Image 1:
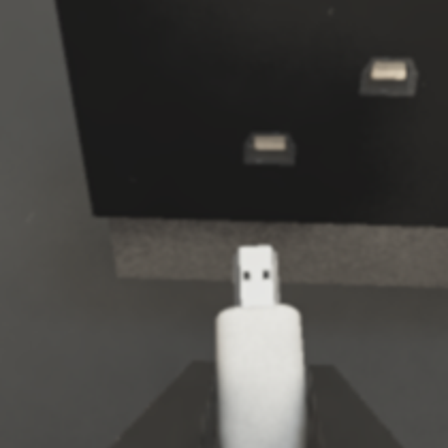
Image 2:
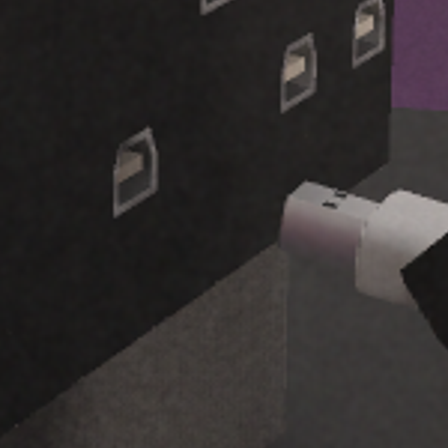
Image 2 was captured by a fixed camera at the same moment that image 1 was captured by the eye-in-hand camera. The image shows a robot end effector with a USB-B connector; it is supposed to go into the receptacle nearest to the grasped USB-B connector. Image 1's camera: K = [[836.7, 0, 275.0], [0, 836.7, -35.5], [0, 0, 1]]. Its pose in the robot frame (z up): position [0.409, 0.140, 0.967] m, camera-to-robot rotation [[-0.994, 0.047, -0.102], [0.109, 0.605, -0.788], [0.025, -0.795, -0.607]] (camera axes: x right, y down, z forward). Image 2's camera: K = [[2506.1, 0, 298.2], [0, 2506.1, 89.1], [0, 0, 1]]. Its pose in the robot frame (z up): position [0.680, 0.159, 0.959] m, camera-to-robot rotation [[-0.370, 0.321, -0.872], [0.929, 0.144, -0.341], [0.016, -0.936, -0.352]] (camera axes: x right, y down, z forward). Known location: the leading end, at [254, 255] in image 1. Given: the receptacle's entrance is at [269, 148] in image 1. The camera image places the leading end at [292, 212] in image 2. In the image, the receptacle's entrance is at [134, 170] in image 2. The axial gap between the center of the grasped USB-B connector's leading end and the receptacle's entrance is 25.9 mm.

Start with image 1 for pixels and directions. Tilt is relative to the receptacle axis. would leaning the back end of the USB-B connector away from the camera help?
no
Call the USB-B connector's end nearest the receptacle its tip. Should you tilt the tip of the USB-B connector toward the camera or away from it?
away
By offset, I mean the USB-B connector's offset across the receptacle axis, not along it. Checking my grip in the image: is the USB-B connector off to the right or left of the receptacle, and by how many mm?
Left, 2.1 mm
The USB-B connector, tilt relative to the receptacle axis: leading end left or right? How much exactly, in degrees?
left, 4.8 degrees
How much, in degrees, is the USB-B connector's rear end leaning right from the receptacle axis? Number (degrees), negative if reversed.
4.8
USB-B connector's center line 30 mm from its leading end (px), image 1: [262, 430]
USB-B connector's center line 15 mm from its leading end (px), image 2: [397, 246]
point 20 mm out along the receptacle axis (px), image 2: [261, 200]
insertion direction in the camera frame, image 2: [-0.87, -0.18, 0.45]
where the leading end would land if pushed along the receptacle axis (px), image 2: [126, 173]
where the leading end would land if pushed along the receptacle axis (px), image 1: [259, 147]
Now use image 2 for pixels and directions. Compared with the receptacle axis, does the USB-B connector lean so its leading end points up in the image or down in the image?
up
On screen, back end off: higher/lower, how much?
Lower, 4.1°
